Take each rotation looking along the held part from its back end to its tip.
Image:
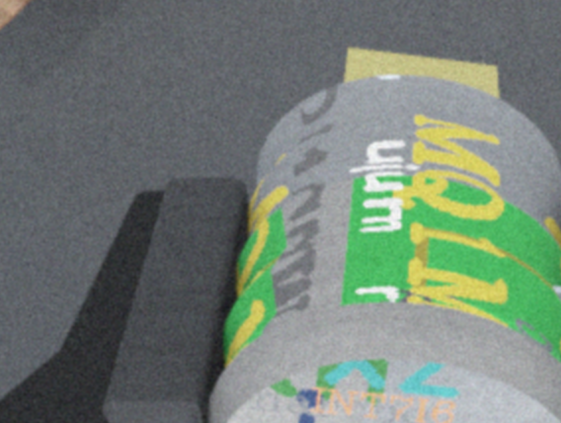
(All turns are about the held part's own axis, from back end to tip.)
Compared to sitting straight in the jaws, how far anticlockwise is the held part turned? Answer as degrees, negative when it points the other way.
-8
